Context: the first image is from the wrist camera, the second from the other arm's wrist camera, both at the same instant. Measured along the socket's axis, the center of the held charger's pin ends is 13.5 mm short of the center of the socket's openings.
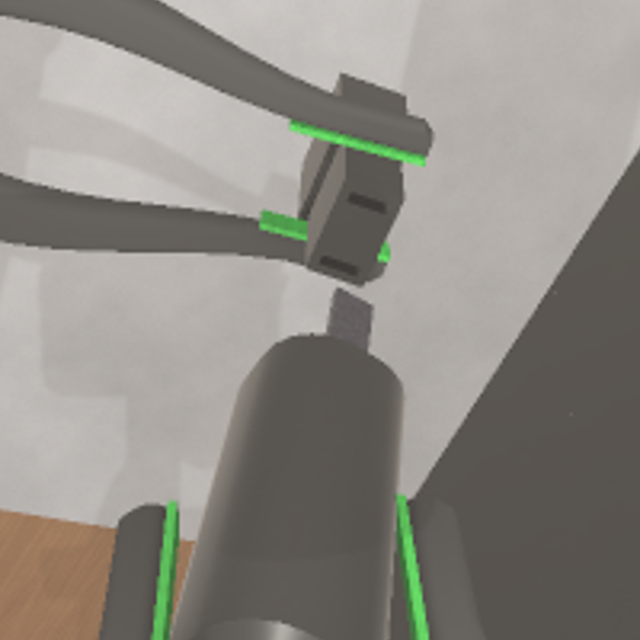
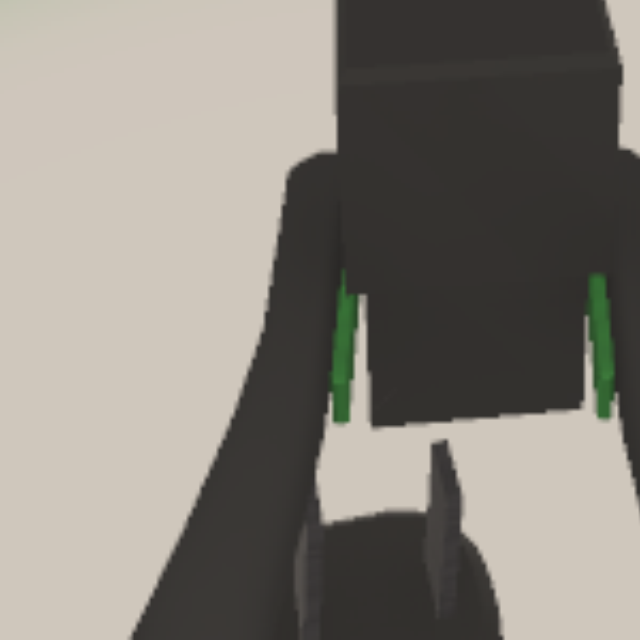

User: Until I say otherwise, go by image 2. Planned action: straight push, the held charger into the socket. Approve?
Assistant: No. Tilt the held charger's tail end 4° right and 5° farther from the camera, pivoting on its leading end. Turn it 9° counterclockwise, as seen from its tail end. Move the held charger 8.5 mm right and 0.5 mm farther from the camera. Then push it straight in.
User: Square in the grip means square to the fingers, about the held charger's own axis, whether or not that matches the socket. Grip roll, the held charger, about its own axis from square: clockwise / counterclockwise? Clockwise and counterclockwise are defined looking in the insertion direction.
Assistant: clockwise
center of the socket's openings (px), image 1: (353, 235)
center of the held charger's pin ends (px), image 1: (332, 325)
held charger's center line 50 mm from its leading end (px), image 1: (283, 605)
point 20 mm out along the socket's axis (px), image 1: (354, 308)
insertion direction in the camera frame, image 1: [0.05, -0.44, 0.90]
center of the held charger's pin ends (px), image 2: (379, 480)
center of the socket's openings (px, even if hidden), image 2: (472, 365)
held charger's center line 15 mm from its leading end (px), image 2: (373, 598)
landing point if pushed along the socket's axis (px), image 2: (375, 376)
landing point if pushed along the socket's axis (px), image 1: (333, 275)
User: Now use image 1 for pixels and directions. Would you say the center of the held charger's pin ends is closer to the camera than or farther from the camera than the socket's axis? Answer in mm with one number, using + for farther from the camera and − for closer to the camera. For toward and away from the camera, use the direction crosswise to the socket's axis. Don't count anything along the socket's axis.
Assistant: 7.8
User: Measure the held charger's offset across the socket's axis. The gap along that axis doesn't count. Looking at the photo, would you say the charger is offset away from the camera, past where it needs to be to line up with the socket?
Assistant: Yes
